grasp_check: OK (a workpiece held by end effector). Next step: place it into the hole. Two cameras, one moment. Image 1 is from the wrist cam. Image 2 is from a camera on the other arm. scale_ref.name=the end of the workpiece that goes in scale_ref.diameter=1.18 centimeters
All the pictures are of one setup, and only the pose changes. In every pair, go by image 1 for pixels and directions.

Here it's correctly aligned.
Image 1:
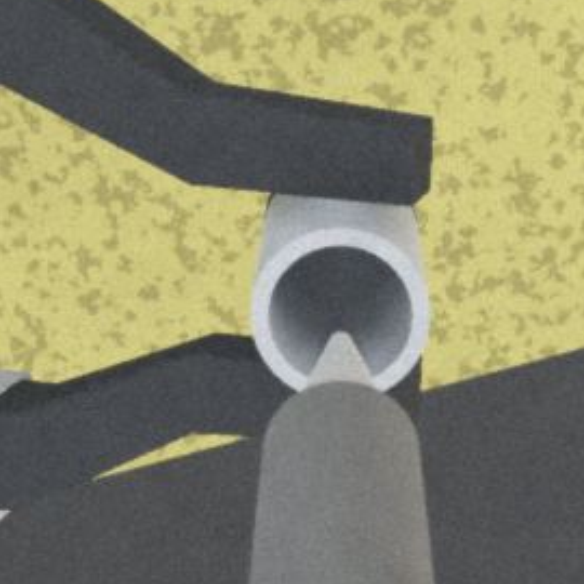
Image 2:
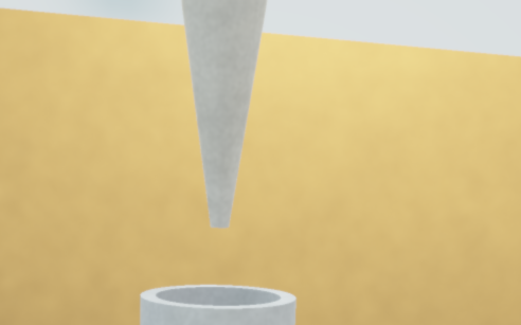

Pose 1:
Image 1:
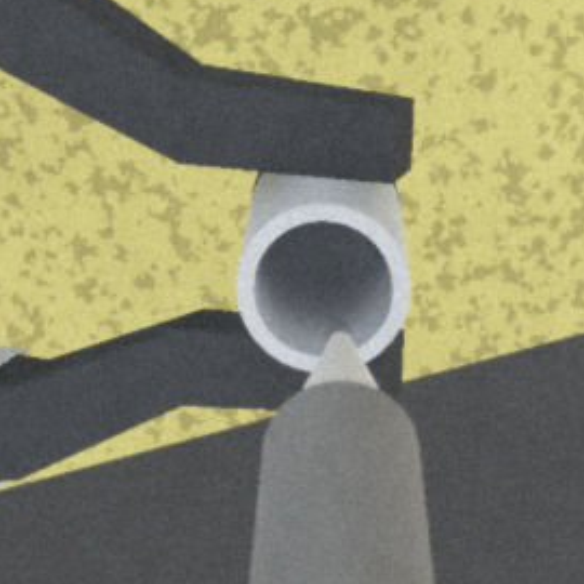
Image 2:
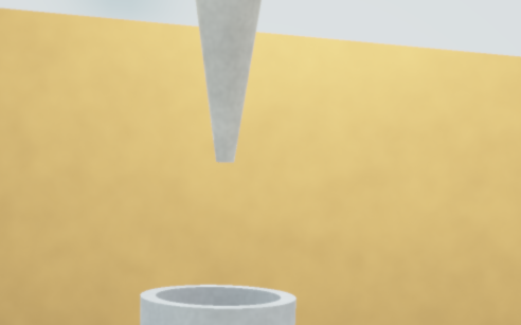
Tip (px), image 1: (340, 341)

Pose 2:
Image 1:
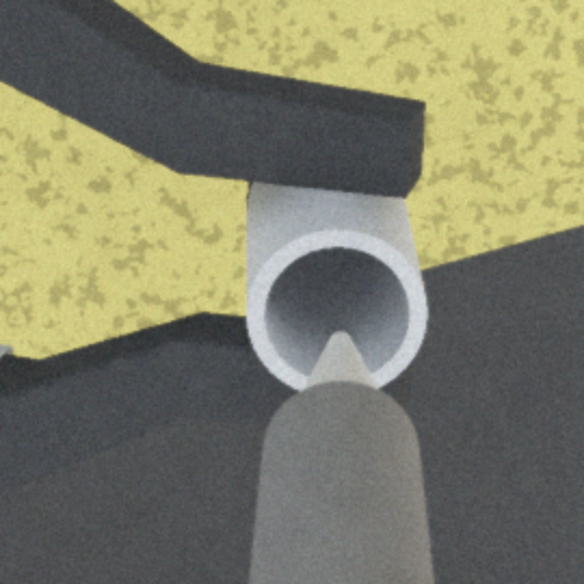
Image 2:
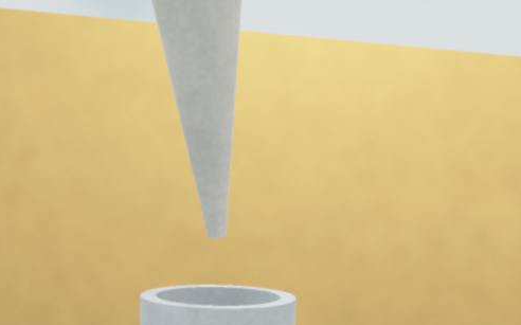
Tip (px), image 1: (340, 341)
